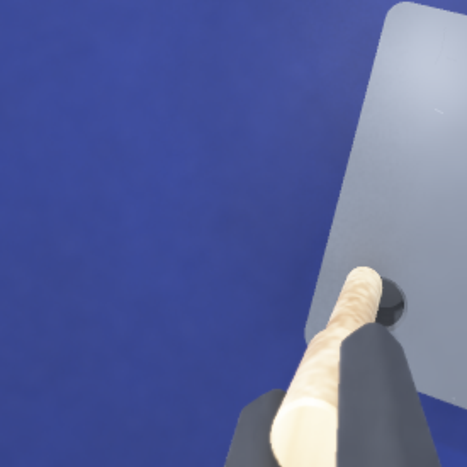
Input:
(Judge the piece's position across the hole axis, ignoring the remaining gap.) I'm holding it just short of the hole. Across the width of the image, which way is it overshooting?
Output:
To the left.
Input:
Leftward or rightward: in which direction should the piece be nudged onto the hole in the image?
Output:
Rightward
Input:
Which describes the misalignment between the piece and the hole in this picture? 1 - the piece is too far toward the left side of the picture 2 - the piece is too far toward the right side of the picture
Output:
1
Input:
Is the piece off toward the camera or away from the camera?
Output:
toward the camera
